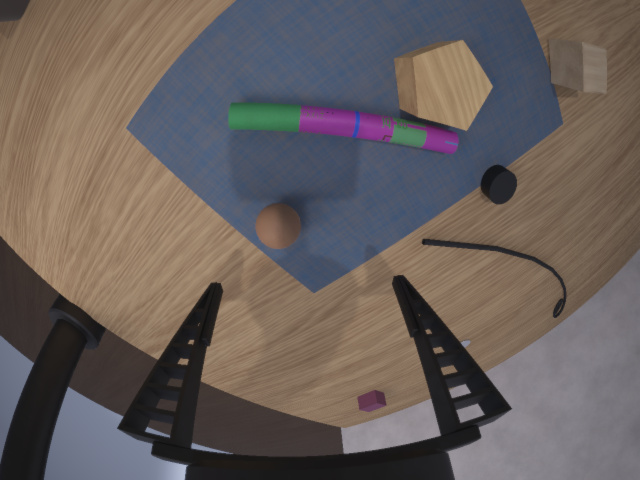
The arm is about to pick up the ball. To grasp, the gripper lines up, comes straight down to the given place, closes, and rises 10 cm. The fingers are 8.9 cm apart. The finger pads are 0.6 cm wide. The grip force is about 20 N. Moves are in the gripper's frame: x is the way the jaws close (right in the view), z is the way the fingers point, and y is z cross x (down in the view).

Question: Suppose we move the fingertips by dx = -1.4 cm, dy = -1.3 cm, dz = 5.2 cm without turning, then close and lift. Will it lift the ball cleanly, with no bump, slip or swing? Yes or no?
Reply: No

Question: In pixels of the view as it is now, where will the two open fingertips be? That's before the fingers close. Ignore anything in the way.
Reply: (214, 215) and (351, 210)

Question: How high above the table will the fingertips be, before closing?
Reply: 1.8 cm

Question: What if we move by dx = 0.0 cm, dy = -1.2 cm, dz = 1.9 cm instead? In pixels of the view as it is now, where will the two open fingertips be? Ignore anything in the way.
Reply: (224, 247) and (386, 240)

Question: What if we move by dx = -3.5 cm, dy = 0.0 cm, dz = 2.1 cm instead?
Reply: (177, 261) and (323, 257)

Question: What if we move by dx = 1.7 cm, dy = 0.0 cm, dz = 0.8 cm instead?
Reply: (254, 276) and (416, 268)

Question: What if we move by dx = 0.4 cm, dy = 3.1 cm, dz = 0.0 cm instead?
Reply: (241, 322) and (389, 315)
